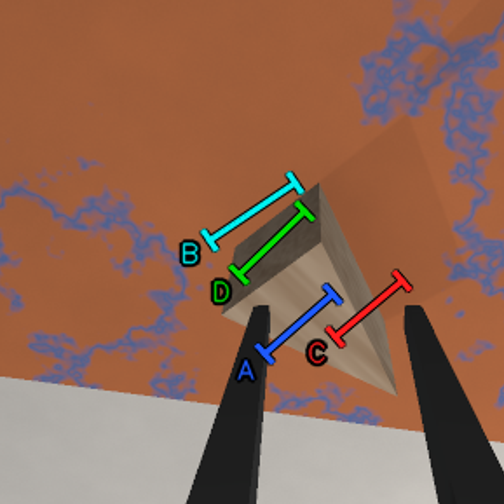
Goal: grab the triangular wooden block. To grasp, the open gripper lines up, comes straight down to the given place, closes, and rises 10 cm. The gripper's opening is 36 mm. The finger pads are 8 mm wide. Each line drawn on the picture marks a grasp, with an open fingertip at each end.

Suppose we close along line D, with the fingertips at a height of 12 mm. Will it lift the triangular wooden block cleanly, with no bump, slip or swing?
No
